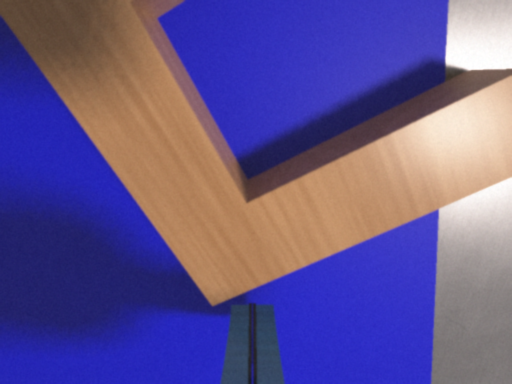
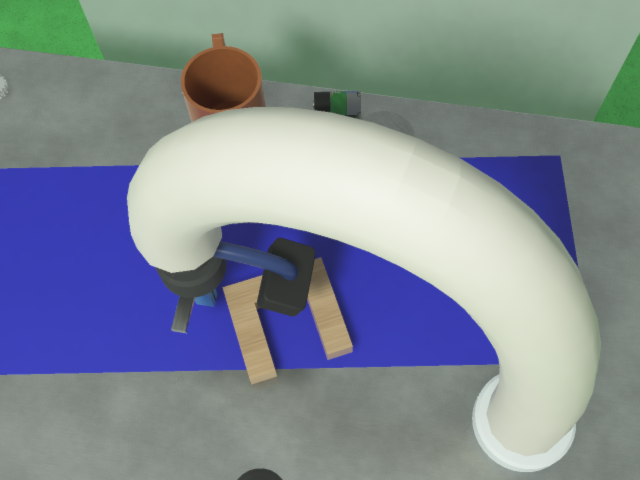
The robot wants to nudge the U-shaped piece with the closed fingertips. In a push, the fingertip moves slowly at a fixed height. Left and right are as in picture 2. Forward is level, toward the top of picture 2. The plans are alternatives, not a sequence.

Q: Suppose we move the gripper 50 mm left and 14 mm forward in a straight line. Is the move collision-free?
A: Yes

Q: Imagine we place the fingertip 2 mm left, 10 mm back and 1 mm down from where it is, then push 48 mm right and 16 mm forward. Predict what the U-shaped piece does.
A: It slides, and turns clockwise by about 15° (seen from above).

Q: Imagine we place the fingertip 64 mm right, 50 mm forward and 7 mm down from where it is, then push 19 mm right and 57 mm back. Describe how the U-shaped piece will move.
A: It slides, and turns clockwise by about 20° (seen from above).
